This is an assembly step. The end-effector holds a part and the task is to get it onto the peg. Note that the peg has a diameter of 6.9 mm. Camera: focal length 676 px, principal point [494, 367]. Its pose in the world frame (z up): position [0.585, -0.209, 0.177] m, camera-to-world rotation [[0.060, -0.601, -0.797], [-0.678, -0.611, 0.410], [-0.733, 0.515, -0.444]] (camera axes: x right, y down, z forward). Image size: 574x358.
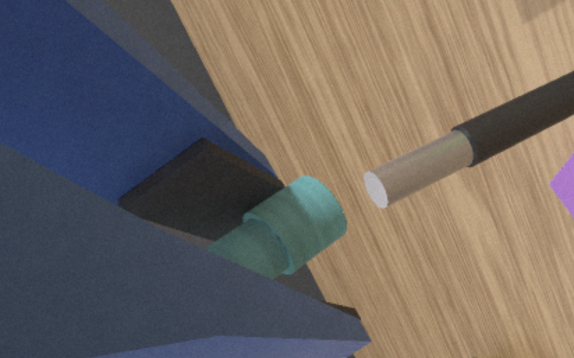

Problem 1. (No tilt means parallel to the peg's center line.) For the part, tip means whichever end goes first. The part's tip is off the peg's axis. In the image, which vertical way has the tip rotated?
Up
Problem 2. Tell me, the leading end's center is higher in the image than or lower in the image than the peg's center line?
Higher
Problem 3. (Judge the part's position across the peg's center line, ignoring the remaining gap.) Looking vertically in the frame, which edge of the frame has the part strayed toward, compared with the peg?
The top edge
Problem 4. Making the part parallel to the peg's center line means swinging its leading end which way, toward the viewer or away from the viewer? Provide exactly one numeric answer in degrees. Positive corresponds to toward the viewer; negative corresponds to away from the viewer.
5
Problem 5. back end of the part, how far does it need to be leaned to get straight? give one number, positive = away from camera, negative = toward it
+5°
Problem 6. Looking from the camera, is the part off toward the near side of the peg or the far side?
Near side
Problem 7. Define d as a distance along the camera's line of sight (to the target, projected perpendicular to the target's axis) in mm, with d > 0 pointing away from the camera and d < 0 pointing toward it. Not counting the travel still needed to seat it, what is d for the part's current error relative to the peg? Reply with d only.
-4
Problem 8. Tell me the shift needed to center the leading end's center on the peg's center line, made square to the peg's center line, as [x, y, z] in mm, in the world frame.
[-4.0, 2.2, 0.0]
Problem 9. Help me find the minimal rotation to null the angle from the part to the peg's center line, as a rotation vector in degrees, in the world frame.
[-9, 3, 0]
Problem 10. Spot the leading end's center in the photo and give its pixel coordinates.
[323, 205]
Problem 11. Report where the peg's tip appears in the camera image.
[375, 190]
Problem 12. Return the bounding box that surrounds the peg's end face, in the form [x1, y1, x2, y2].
[363, 171, 387, 208]
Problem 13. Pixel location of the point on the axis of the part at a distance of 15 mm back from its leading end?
[250, 256]
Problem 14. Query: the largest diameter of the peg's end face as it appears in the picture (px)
41 px
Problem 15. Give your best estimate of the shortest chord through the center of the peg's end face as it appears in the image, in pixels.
17 px
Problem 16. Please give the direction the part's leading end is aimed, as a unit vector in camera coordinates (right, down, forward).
[0.62, -0.63, 0.47]
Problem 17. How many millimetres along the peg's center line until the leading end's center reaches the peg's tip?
12 mm
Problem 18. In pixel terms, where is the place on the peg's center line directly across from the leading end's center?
[319, 217]
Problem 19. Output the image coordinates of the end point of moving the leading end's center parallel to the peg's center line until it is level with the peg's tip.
[381, 177]
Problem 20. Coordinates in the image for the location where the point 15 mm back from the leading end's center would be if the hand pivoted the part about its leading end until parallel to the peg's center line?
[240, 246]
